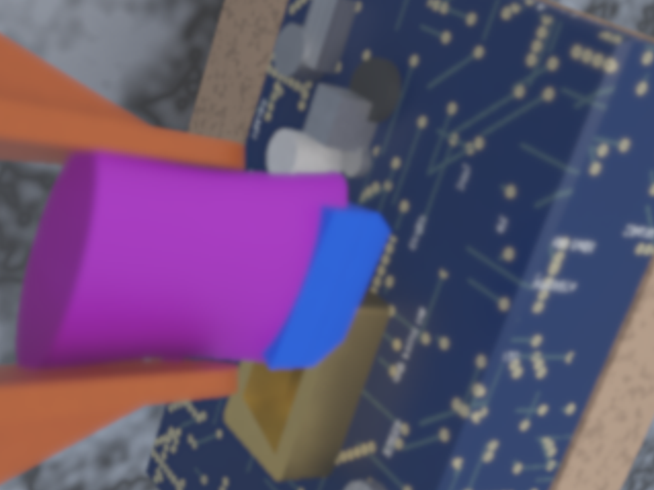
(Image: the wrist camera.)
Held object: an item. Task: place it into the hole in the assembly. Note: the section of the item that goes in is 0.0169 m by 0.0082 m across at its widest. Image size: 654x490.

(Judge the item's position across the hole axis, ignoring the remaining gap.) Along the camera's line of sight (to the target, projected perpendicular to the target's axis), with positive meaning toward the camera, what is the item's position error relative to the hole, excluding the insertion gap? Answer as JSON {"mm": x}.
{"mm": 19}

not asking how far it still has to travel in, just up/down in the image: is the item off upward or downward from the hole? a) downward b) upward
b

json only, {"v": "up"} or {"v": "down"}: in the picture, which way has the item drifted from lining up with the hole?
{"v": "up"}

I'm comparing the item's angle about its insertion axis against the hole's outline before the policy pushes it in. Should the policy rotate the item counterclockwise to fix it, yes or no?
Yes.

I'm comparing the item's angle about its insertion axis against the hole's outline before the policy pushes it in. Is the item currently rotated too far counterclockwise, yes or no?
No.

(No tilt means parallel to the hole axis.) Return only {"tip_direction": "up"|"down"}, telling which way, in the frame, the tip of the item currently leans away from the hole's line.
{"tip_direction": "up"}

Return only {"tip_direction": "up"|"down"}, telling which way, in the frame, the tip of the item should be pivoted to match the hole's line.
{"tip_direction": "down"}

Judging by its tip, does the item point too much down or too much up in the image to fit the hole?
up

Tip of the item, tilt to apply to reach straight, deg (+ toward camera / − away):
5°

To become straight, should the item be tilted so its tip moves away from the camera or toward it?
It should be tilted so its tip moves toward the camera.

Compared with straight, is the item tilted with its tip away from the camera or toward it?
It's tilted with its tip away from the camera.
